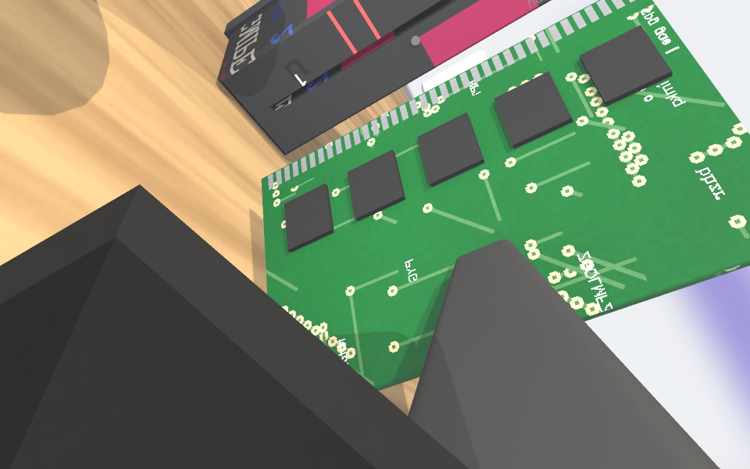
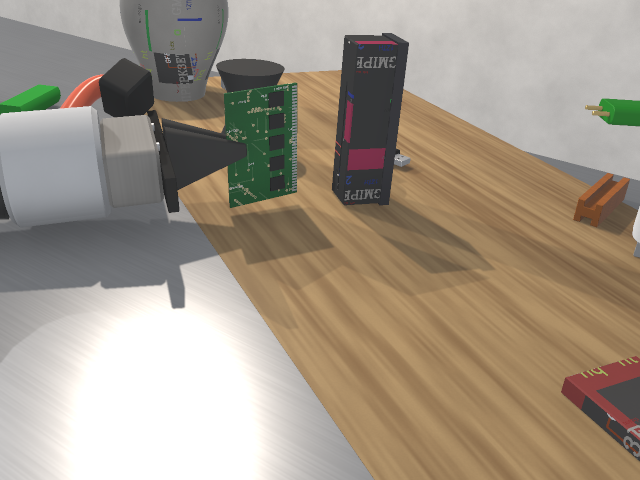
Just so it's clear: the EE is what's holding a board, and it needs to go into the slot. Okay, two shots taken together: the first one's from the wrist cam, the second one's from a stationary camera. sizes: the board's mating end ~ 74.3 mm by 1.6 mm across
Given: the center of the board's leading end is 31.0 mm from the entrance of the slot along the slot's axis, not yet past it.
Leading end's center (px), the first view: (427,93)
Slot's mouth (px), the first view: (407,26)
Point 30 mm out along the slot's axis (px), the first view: (426,91)
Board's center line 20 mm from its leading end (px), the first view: (452,179)
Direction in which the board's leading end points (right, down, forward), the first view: [-0.15, -0.82, 0.55]
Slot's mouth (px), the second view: (342,137)
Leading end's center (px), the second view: (296,139)
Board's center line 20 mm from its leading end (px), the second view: (269,144)
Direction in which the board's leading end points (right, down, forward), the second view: [0.85, -0.24, 0.46]
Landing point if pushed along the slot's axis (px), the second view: (342,137)
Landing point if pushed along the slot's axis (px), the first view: (407,26)
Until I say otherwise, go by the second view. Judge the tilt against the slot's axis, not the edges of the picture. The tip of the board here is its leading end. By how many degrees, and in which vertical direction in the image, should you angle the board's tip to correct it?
8° down
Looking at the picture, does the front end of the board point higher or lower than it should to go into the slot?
higher
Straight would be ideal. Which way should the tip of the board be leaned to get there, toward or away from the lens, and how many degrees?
Toward the lens, 13°
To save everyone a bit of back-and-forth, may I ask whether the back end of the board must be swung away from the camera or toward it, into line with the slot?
Away
